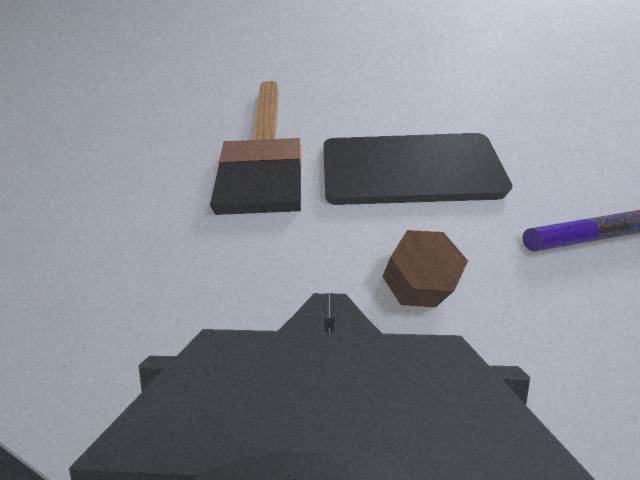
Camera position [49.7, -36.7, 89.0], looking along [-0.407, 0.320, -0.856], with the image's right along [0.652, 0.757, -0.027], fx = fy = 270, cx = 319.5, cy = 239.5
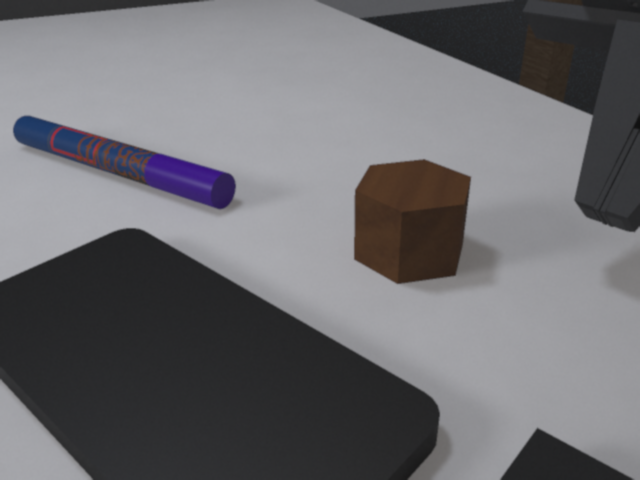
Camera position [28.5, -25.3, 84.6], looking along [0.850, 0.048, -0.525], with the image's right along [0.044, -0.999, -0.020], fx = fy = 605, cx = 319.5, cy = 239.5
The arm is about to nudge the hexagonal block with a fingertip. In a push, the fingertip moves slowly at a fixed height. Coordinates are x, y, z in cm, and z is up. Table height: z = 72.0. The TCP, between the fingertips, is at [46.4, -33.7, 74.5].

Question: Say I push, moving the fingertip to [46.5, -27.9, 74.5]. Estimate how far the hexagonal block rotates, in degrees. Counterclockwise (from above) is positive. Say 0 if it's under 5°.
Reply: -20
